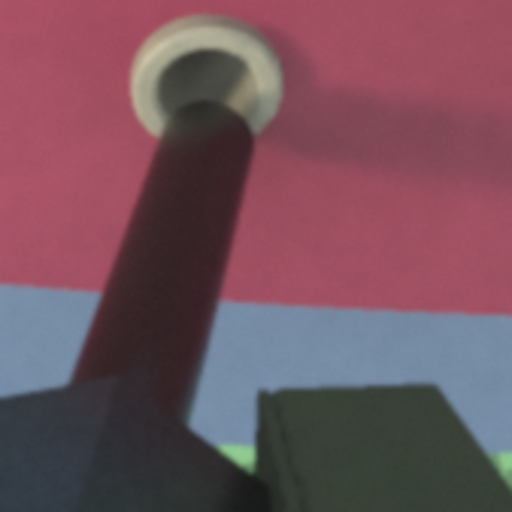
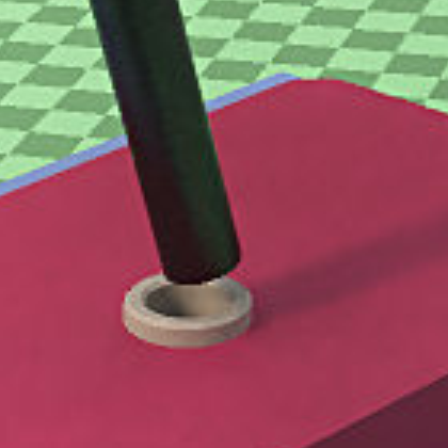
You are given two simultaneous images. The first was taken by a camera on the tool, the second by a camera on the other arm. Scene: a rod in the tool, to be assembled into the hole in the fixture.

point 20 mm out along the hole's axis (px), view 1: [225, 258]
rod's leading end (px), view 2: [202, 263]
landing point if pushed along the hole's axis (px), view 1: [204, 112]

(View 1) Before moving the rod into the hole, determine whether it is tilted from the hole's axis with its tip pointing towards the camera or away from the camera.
away

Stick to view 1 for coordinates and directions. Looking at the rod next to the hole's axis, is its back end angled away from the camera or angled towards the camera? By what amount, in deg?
towards, 9.9°
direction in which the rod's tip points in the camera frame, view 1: [0.20, -0.36, 0.91]
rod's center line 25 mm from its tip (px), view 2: [138, 21]

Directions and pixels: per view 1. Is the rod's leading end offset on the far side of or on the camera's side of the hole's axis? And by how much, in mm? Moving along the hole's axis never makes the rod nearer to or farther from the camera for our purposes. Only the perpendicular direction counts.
far side, 1.8 mm

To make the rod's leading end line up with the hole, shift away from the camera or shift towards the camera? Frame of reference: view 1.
towards
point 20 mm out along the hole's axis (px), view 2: [191, 97]
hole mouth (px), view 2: [187, 296]
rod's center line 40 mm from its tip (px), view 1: [104, 483]
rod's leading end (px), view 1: [207, 143]
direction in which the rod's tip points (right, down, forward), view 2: [0.32, 0.76, 0.56]
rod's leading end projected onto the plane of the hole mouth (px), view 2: [201, 302]
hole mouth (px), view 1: [207, 93]

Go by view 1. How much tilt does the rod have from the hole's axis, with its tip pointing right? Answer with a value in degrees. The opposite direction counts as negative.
10.6

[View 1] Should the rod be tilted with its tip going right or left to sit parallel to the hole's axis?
left
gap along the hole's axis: 4.1 mm

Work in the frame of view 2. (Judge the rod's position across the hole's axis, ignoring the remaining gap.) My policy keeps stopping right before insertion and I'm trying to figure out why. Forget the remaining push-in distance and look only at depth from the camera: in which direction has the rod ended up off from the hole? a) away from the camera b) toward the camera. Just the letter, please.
b

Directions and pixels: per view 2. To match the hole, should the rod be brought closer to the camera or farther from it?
Farther
